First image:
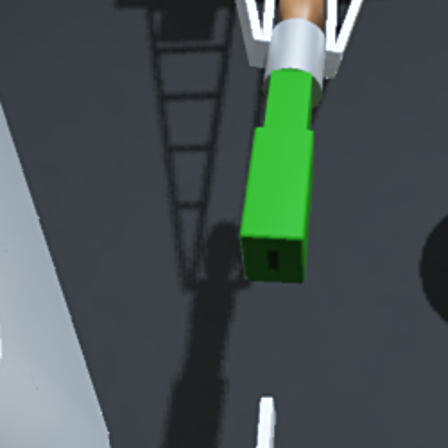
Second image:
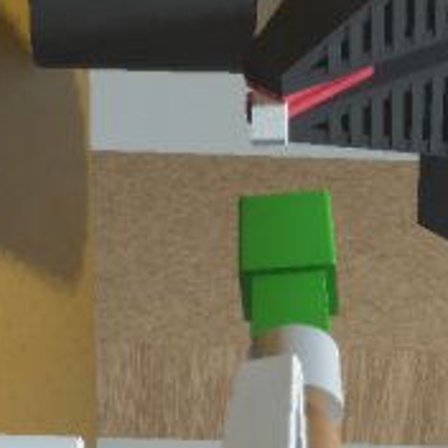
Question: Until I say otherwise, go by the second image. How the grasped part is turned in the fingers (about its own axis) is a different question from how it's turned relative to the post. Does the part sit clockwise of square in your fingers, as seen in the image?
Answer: Yes

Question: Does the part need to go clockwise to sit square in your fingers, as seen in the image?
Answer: No

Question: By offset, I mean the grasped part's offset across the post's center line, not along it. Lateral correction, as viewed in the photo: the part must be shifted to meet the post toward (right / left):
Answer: Left

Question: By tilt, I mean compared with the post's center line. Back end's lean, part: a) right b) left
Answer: a

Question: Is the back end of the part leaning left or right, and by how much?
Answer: Right, 1.8°

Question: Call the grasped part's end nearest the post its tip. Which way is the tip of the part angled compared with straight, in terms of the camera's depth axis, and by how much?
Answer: Away from the camera, 1.9°

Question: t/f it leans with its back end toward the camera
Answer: true
